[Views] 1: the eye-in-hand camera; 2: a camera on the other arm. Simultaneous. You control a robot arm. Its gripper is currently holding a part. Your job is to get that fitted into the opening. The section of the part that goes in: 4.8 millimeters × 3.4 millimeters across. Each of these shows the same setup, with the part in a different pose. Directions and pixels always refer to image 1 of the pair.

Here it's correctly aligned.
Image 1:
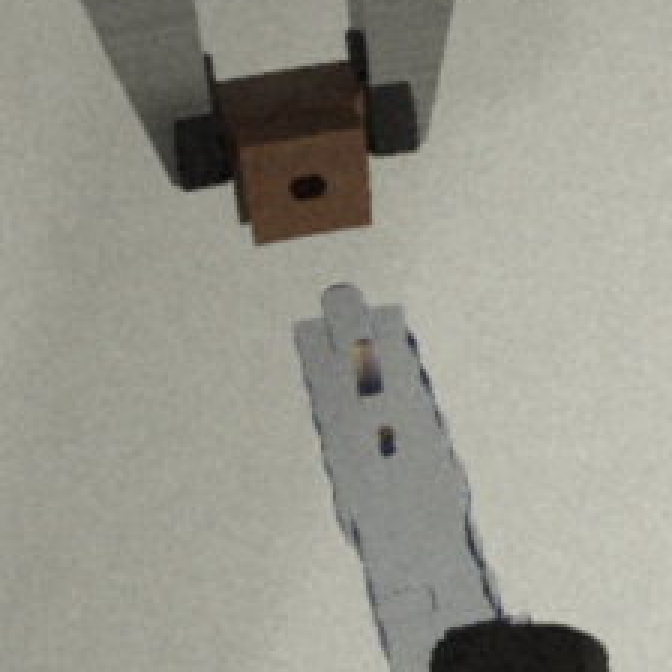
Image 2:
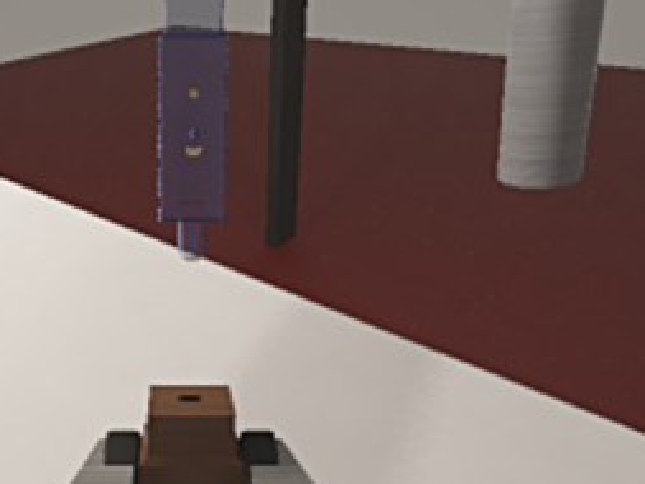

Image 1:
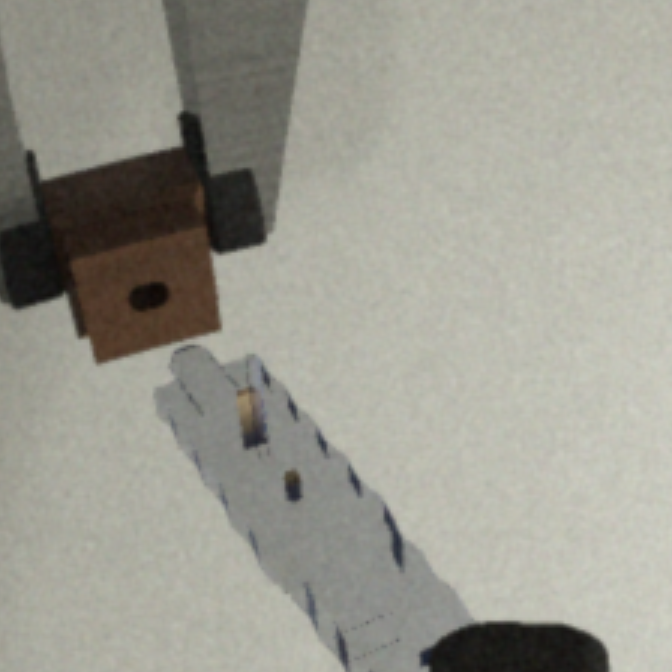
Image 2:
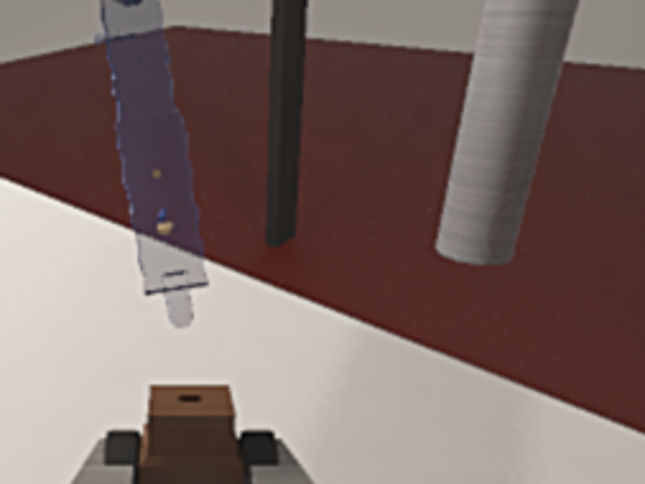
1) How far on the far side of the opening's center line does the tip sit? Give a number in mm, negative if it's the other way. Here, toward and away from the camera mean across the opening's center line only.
0.2

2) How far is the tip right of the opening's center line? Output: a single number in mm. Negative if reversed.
1.6

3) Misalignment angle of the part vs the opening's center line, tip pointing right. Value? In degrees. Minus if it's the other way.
-9

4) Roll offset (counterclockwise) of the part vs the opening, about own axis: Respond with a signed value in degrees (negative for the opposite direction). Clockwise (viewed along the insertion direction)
-2

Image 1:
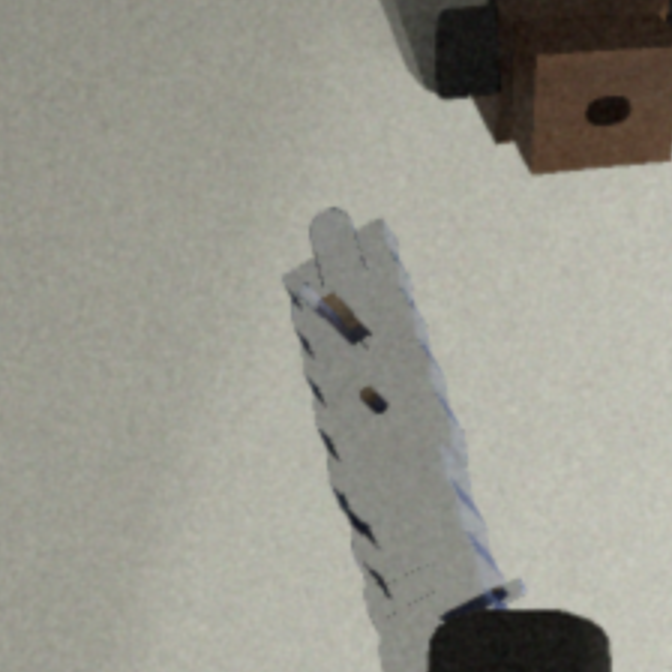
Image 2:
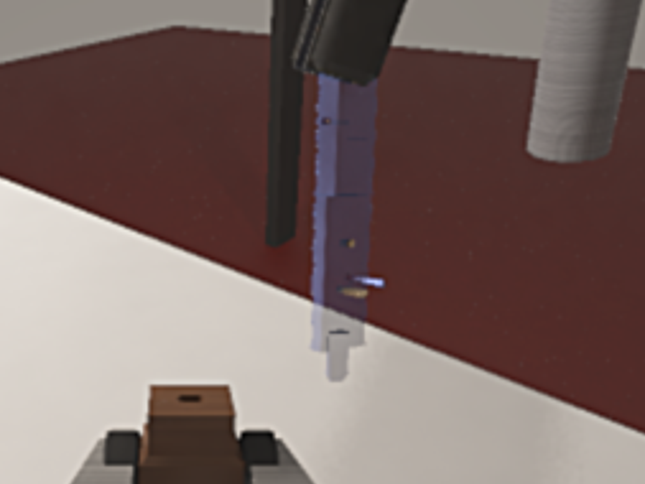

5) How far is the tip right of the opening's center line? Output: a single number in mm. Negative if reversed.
-31.8

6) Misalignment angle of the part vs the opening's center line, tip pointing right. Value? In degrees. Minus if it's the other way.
0

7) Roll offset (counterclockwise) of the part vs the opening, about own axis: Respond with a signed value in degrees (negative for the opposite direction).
28

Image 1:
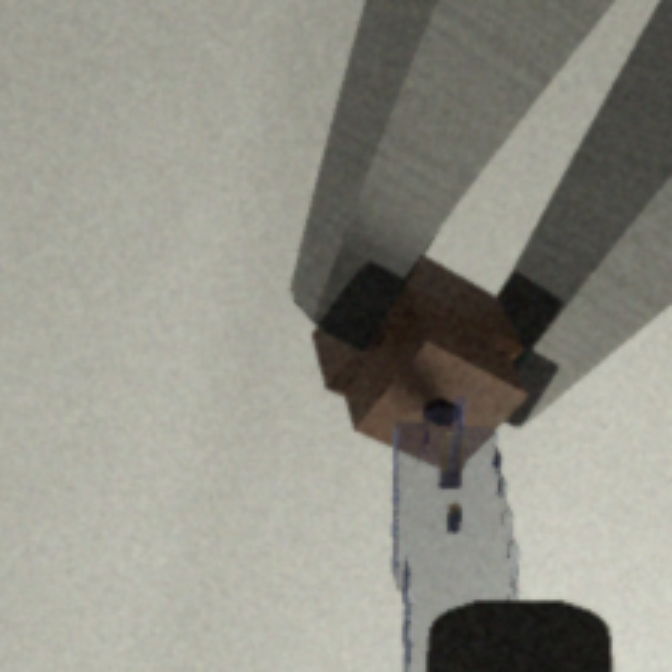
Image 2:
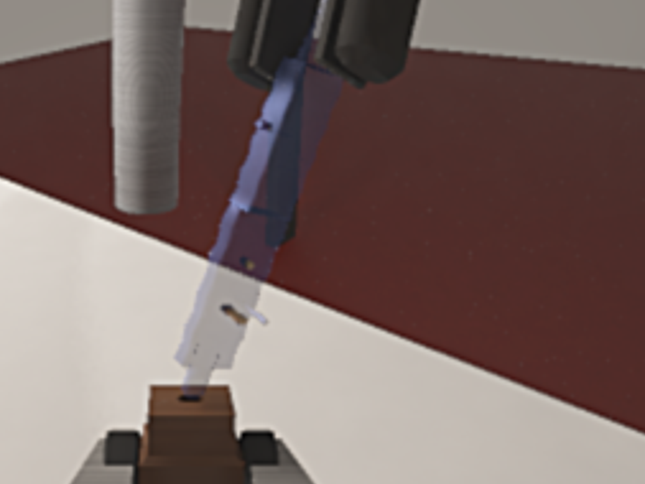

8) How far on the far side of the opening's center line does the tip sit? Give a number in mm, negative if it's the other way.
0.0

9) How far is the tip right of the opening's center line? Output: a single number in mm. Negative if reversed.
0.0

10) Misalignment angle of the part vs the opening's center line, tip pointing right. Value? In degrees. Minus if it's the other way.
6

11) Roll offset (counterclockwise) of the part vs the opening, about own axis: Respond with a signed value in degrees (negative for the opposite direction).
31
